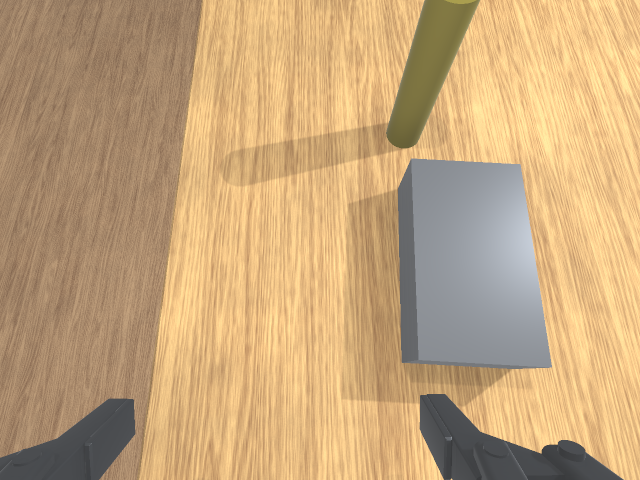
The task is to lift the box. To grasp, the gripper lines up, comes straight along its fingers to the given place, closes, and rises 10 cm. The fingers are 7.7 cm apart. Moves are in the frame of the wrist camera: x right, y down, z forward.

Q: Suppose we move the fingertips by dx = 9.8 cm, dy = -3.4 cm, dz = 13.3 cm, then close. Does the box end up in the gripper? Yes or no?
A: Yes
